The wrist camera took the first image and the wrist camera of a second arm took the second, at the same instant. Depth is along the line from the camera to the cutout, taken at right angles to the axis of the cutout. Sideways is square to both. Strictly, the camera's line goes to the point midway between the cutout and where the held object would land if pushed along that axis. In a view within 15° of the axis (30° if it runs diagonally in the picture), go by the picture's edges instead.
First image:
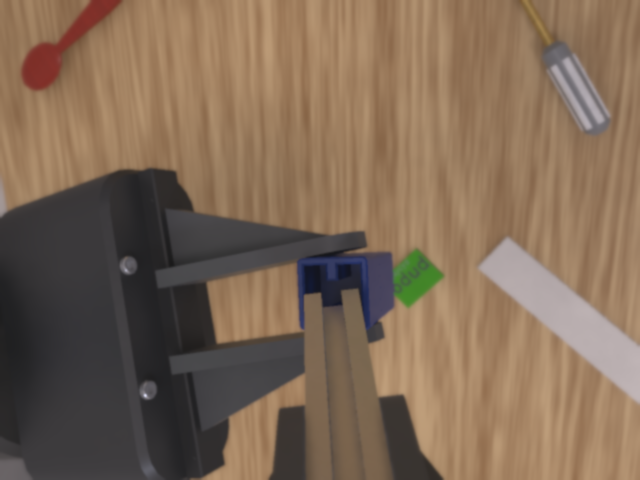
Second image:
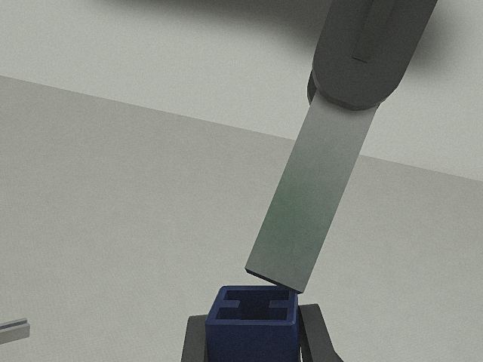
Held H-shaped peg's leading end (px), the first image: (333, 313)
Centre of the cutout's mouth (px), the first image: (332, 293)
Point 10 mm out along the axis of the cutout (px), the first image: (320, 298)
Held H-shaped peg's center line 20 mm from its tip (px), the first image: (338, 367)
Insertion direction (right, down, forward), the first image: [0.27, -0.01, 0.96]
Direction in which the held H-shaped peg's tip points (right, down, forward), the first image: [-0.03, -0.40, 0.92]
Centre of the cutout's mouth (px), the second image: (253, 302)
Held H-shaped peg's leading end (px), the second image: (272, 279)
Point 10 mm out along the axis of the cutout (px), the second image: (250, 254)
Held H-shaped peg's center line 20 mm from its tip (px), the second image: (310, 186)
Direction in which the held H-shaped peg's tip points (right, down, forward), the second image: [-0.38, 0.93, -0.03]
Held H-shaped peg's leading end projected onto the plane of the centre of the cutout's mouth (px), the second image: (273, 299)
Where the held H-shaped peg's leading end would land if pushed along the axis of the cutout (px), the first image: (338, 310)
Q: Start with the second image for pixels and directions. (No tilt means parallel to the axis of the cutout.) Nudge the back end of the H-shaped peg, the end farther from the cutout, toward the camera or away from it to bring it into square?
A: Toward the camera
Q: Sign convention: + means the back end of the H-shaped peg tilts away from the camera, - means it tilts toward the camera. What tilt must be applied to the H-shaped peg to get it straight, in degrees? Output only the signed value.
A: -13
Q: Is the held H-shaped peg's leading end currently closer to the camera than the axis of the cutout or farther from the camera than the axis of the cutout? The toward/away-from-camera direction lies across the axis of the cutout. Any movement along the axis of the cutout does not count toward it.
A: Farther
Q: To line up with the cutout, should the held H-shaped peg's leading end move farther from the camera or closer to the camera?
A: Closer
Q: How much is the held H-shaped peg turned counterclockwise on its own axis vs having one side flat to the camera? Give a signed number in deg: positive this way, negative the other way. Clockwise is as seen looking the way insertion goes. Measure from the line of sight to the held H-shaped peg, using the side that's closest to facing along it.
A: 2
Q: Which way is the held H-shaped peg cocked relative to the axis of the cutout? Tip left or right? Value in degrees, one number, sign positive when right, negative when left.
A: -26
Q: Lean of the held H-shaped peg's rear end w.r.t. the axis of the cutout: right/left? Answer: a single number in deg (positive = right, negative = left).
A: 26
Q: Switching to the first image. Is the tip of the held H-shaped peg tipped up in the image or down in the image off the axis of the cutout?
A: Up
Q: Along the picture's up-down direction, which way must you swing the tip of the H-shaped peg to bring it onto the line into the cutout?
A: Downward
